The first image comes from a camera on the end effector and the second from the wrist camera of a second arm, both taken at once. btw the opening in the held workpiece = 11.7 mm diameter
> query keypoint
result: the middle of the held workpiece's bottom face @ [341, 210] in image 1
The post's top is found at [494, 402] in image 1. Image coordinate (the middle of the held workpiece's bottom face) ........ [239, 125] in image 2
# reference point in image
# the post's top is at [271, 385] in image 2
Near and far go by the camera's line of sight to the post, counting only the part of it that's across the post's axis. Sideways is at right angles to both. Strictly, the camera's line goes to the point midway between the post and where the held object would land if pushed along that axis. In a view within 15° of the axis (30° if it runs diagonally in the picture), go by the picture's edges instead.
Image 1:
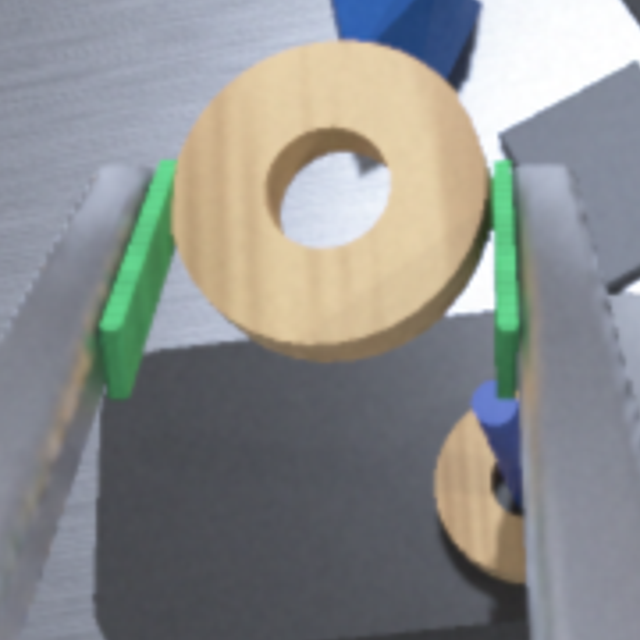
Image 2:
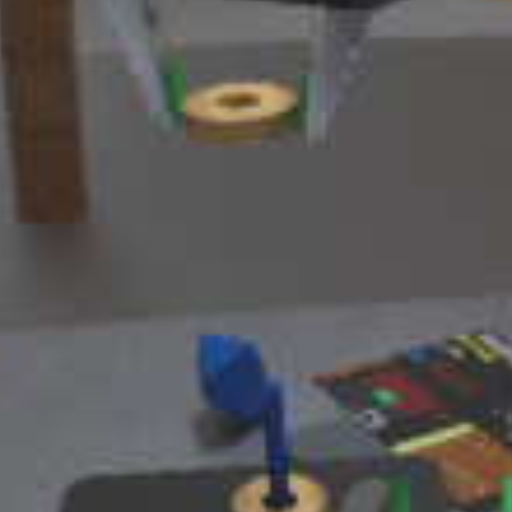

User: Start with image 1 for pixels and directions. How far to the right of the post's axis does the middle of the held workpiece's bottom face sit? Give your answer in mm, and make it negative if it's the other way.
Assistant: -6.6
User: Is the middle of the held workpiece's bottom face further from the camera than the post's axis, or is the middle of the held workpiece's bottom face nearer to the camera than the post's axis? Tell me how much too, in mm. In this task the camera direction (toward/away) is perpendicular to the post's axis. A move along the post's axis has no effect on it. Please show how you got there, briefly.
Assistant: Image 1: lower end at [341, 210], post at [494, 402]
Image 2: lower end at [239, 125], post at [271, 385]
Let g be the gap along the axis, d the offset away from image 1's camera, and s the offset to the right in image 1
s ≈ -6.6 mm
In image 1 it looks 22.1 mm out along the axis: 0.32 g + 0.95 d + 0.04 s = 22.1
In image 2 it looks 67.5 mm out along the axis: 0.88 g + 0.45 d + 0.16 s = 67.5
Solving: g = 79.6 mm, d = -3.3 mm
So: nearer, 3.3 mm
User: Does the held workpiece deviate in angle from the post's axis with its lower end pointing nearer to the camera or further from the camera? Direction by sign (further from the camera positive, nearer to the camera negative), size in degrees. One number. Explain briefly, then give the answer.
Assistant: Lower end at [341, 210]
10 mm back along its center line: [318, 173]
If it were straight, that would be at [318, 165]
The difference has a component of 7.0 px nearer to the camera
At about 9.8 px/mm, that's 7.0 / 9.8 = 0.7 mm
Its top leans asin(0.7 / 10) = 4° that way, so its lower end points further from the camera
So: 4
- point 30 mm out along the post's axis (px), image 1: [463, 327]
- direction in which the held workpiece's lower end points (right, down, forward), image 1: [0.14, 0.42, 0.90]
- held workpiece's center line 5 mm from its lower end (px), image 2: [239, 106]
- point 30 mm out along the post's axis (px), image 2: [265, 291]
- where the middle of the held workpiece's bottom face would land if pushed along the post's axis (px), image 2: [254, 395]
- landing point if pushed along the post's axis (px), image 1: [461, 445]
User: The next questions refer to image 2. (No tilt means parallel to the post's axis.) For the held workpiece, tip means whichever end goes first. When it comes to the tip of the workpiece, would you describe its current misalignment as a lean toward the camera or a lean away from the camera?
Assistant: Away
